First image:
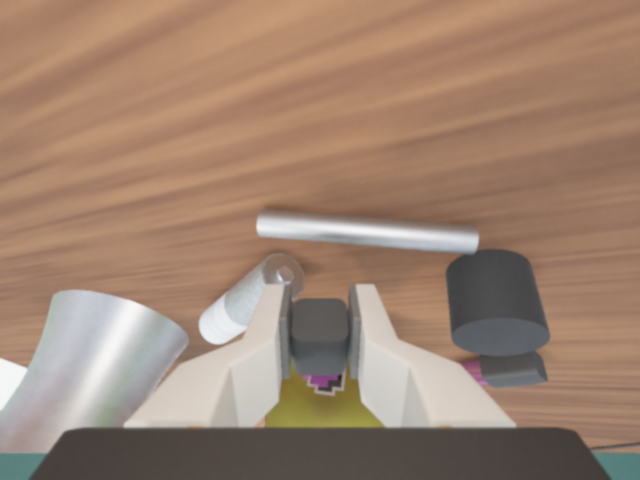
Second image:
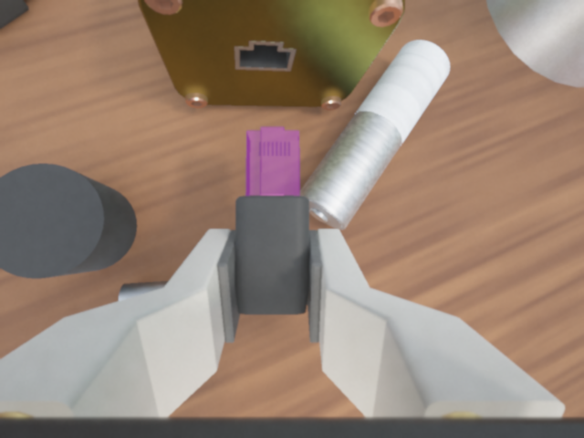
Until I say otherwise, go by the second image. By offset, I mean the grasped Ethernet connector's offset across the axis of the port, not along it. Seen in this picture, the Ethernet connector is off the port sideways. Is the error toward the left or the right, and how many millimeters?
Toward the right, 1.4 mm

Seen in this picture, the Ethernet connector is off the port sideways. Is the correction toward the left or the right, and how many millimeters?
Toward the left, 1.4 mm

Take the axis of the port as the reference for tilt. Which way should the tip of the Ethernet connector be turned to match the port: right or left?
Left

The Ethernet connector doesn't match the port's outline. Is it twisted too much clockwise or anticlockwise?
anticlockwise

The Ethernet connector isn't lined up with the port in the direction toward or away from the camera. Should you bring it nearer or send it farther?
Farther

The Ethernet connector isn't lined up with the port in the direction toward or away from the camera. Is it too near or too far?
Too near

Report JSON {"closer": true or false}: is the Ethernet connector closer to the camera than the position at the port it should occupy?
{"closer": true}
